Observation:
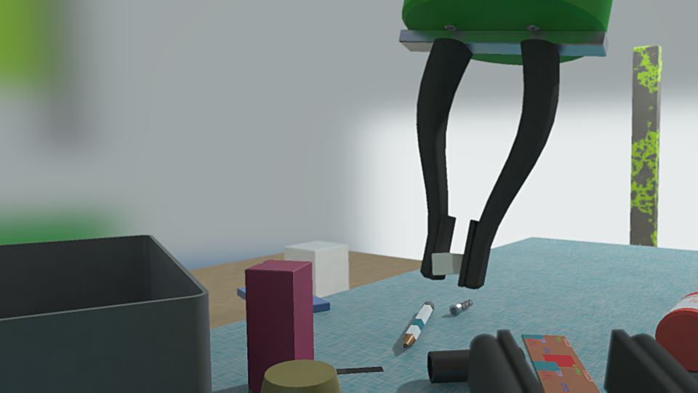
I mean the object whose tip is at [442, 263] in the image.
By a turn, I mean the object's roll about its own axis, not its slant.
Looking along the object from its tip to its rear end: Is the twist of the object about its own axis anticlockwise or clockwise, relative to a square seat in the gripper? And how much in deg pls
15° anticlockwise
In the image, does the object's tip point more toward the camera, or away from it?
toward
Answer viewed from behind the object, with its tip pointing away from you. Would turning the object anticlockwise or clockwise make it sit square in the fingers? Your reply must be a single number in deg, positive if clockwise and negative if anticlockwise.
-15
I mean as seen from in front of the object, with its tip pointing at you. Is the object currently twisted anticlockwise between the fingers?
yes
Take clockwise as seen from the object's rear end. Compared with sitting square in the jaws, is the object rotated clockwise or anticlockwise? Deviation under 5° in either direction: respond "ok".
clockwise
